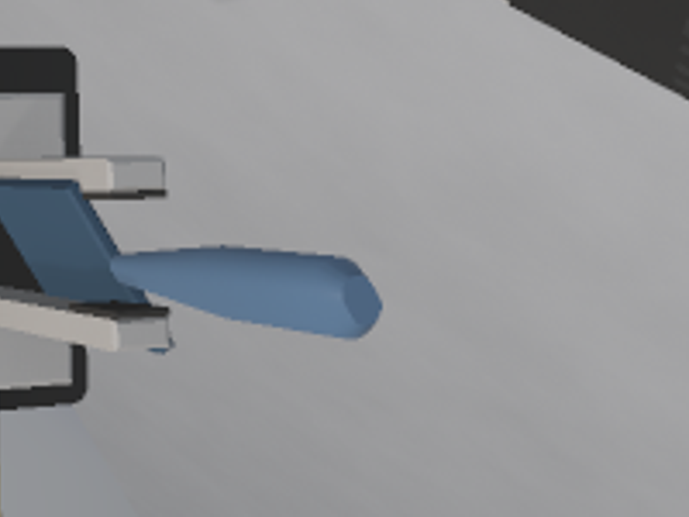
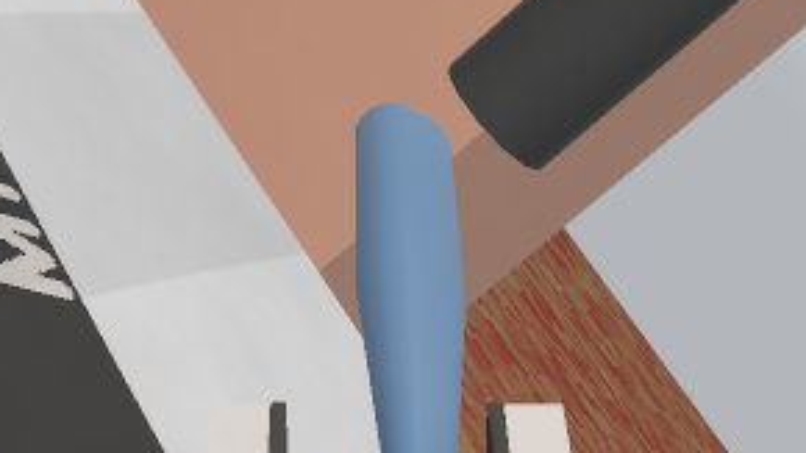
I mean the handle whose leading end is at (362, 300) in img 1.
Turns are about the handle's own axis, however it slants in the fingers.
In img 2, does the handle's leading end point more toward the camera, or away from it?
away
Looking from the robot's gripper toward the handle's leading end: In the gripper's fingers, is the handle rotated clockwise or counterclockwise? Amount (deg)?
clockwise, 30.5°
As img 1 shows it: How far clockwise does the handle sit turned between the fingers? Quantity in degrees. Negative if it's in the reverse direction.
-30.5
